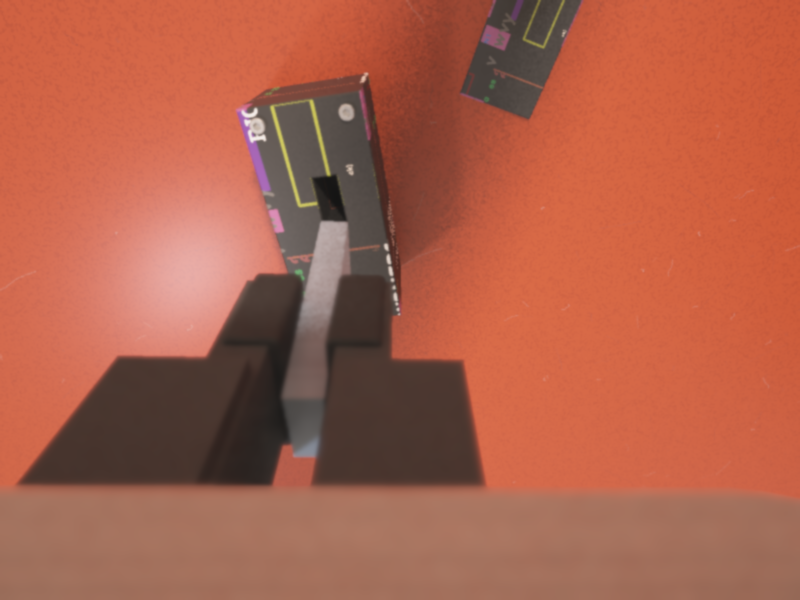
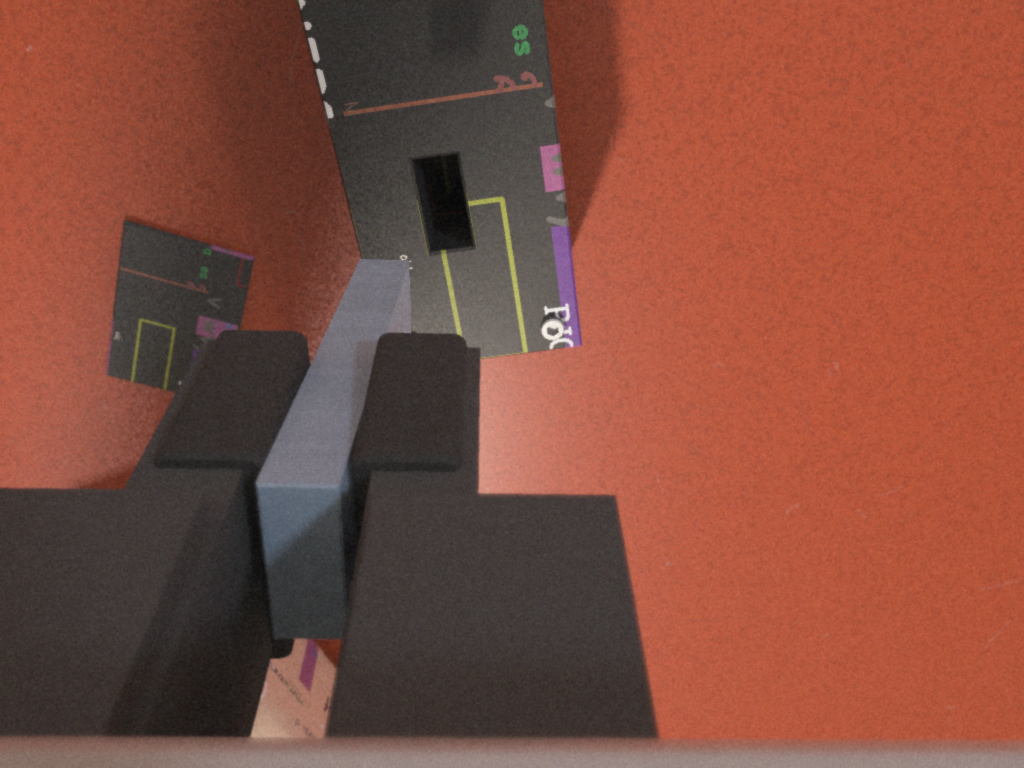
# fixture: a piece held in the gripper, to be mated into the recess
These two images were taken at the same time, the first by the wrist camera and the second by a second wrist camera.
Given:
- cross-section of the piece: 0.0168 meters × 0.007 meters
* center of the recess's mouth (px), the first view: [330, 202]
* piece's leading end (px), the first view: [336, 248]
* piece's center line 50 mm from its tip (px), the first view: [314, 389]
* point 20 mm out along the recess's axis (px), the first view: [322, 225]
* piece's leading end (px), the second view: [386, 314]
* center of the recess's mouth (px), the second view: [443, 205]
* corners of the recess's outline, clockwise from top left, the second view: [411, 160], [457, 154], [473, 247], [430, 253]
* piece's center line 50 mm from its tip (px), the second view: [323, 506]
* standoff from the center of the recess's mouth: 39.1 mm
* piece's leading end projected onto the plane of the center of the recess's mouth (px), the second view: [407, 213]
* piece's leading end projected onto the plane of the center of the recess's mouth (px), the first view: [349, 198]
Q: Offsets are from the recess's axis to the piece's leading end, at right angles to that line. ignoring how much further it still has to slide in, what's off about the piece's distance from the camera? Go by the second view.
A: it's too far
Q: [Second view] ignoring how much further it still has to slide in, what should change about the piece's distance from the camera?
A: make it closer
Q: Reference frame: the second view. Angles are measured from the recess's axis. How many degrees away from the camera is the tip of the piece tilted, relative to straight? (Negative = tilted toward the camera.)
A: 6°
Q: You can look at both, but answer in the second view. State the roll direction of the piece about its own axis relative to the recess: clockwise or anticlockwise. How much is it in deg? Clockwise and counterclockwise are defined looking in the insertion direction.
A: clockwise, 10°
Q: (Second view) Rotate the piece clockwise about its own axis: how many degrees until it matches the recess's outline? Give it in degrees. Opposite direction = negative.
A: -10
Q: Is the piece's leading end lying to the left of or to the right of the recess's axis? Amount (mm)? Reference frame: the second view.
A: left, 6.1 mm
